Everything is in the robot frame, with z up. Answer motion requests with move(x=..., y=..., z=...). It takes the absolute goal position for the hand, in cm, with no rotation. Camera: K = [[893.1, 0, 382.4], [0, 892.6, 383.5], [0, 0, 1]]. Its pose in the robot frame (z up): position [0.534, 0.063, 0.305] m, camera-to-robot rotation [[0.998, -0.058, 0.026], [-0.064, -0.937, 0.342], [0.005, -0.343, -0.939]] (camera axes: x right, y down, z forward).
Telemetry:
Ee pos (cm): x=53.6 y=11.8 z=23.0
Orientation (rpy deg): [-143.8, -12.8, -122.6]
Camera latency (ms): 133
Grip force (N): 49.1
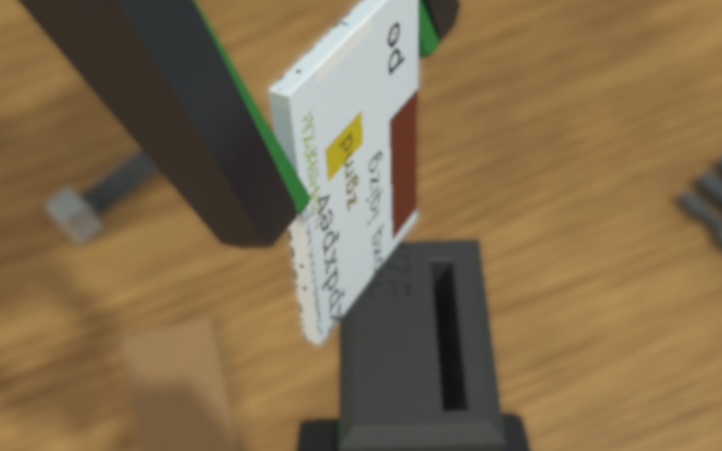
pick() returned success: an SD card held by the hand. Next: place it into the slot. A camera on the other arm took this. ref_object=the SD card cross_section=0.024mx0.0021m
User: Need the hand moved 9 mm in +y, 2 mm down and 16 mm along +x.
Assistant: move(x=55.2, y=12.7, z=22.8)
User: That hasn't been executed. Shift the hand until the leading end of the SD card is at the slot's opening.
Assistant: move(x=54.6, y=11.5, z=22.1)
